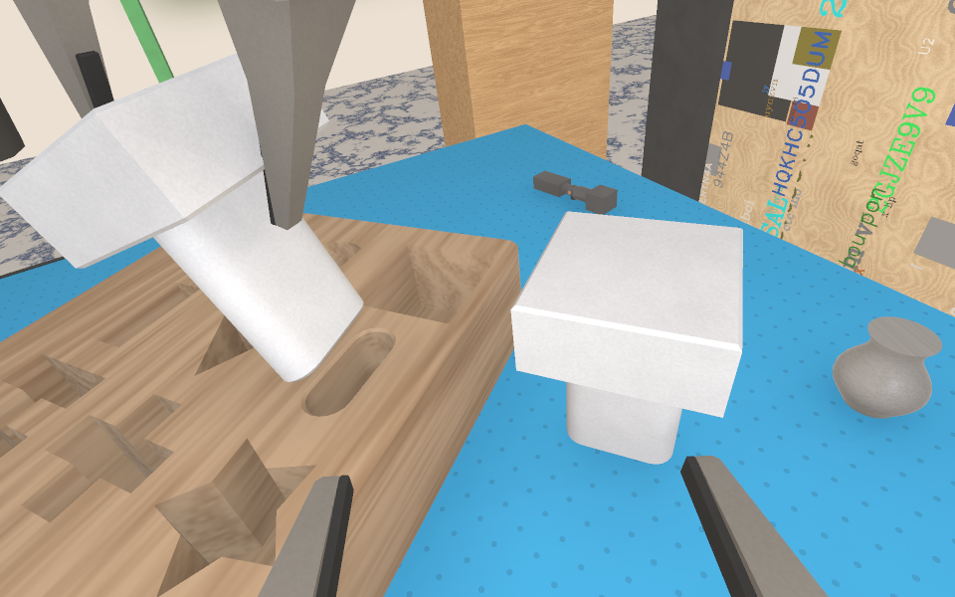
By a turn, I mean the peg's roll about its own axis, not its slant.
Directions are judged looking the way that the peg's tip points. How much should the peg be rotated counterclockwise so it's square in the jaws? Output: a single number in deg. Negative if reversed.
-7
